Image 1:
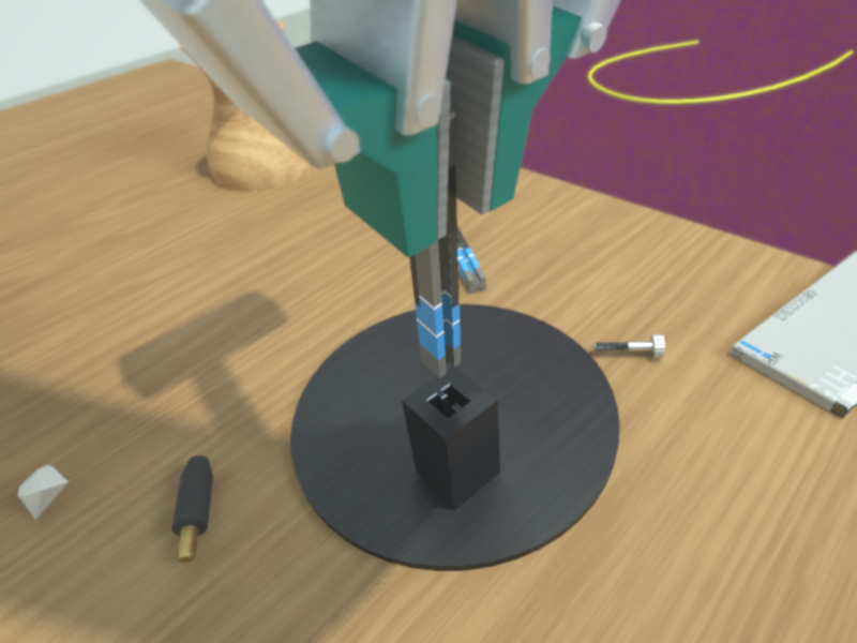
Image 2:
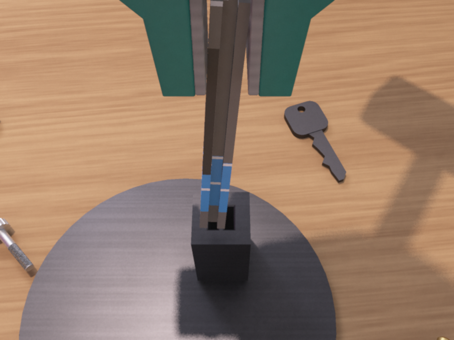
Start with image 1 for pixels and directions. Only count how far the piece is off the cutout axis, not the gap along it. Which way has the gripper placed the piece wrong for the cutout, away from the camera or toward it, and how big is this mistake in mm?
Away from the camera, 5.9 mm.
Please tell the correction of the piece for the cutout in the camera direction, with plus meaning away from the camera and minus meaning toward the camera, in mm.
-5.9 mm
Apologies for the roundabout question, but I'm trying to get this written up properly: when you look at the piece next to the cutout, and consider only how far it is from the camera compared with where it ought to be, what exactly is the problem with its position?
It's too far from the camera
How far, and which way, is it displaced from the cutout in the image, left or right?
1.0 mm left
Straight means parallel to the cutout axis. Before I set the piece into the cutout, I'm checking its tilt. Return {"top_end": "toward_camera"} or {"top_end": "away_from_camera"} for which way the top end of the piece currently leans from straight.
{"top_end": "toward_camera"}
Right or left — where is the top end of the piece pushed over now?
It is pushed over to the right.
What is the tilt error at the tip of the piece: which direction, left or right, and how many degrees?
Left, 2°
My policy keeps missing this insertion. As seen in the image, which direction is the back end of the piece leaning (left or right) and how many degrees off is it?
Right, 2 degrees
